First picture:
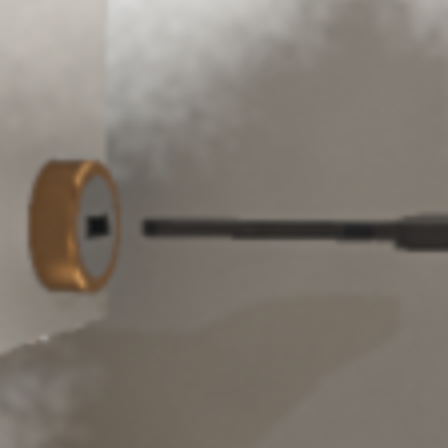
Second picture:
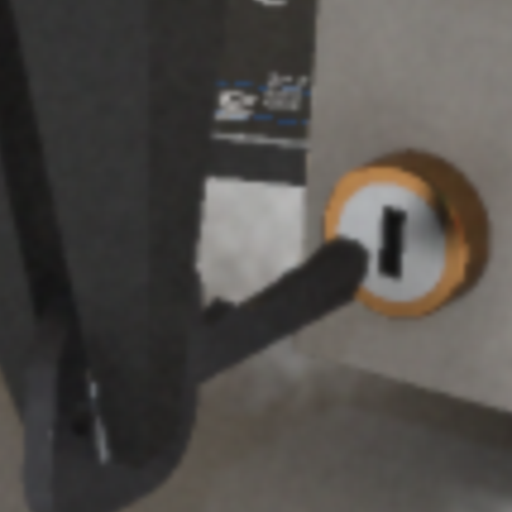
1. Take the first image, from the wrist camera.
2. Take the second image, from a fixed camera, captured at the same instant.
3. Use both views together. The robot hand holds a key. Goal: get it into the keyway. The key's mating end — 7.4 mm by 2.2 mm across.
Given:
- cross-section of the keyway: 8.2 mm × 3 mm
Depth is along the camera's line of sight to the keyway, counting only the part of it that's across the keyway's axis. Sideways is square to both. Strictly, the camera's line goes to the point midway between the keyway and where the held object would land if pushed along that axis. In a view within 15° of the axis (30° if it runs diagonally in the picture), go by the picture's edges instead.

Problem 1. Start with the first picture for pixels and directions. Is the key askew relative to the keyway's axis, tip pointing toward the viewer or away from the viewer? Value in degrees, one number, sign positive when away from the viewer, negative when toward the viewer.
0

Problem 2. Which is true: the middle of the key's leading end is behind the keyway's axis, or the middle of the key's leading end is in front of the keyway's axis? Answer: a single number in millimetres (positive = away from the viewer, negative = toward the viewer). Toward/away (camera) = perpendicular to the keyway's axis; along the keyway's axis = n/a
0.0

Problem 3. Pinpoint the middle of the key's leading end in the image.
(144,227)

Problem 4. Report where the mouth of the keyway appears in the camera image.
(97,226)

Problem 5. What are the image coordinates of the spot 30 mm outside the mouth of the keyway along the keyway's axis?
(319,230)

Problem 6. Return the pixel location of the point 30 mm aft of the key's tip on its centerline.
(371,231)

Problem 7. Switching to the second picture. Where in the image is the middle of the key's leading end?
(360,259)

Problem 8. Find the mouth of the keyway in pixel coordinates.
(392,242)

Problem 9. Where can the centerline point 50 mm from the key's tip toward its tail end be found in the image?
(91,400)

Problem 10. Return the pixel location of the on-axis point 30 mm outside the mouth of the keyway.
(242,321)

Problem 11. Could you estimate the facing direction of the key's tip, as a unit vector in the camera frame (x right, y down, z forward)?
[0.35, -0.30, 0.89]

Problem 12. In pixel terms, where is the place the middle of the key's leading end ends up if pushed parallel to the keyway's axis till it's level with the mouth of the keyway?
(392,242)

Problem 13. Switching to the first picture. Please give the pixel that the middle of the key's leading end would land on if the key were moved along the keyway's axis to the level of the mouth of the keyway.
(97,226)
